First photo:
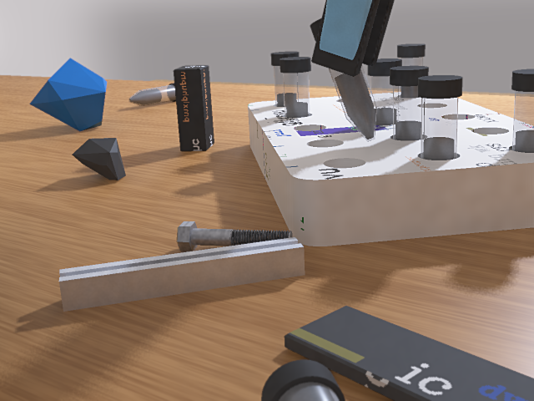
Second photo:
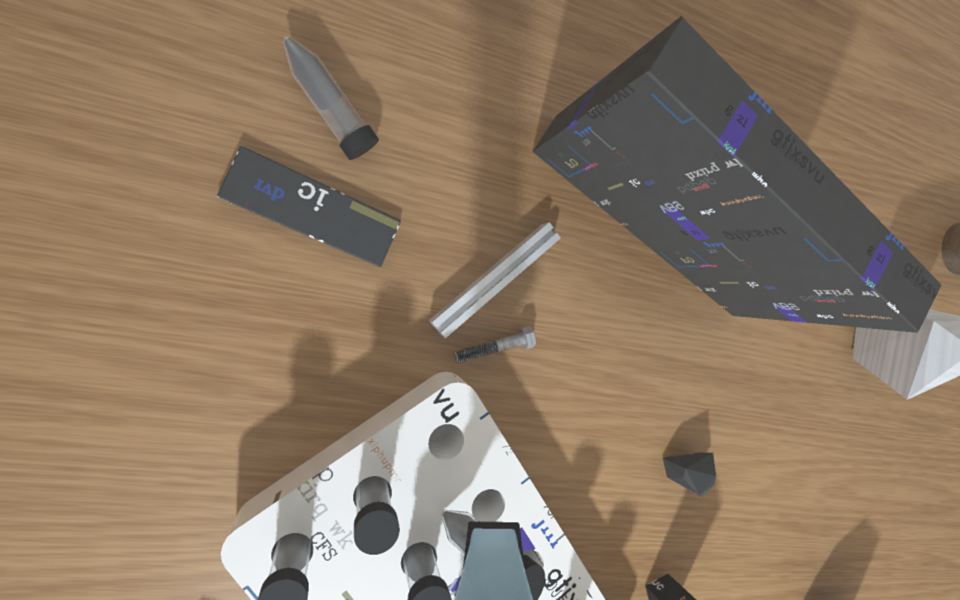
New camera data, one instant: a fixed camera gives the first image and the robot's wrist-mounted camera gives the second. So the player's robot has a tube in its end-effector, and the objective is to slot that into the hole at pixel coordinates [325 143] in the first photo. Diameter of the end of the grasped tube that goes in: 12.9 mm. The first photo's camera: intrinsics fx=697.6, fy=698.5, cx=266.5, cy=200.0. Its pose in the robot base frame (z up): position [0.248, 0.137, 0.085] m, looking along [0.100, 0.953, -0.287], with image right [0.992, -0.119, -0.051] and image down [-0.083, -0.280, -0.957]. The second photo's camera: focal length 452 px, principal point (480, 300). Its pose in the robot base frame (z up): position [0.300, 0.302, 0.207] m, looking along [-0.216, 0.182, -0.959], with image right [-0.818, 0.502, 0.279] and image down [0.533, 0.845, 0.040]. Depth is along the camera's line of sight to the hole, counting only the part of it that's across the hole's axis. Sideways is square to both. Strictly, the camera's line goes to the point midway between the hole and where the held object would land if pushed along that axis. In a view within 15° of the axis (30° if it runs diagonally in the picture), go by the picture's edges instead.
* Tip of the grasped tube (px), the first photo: (371, 140)
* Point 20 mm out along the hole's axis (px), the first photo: (323, 94)
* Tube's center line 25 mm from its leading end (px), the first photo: (350, 80)
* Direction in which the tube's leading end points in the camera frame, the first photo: [0.34, 0.94, 0.05]
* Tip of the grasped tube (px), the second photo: (444, 513)
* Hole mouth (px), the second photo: (488, 506)
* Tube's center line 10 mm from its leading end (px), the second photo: (458, 525)
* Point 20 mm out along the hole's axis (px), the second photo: (503, 531)
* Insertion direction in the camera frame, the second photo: [-0.28, -0.04, 0.96]
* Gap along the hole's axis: 2 mm
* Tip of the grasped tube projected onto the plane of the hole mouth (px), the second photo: (443, 510)
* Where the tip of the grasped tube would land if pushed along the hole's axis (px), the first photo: (371, 145)
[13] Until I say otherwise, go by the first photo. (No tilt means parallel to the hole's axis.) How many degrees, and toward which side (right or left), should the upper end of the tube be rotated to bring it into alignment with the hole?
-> 18° to the right
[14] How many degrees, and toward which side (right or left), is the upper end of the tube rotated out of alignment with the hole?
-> 18° to the left
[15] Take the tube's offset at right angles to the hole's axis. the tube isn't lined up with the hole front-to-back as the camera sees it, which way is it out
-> forward, toward the camera
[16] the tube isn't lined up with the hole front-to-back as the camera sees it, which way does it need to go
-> back, away from the camera
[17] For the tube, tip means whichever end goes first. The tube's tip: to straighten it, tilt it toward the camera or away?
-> Away, by 12°.
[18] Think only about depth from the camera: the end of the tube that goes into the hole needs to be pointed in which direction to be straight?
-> Away from the camera
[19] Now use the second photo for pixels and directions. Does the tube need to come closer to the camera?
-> No.
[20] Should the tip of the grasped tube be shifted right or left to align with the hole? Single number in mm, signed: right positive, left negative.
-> 17
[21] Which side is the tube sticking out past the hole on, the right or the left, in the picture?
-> left
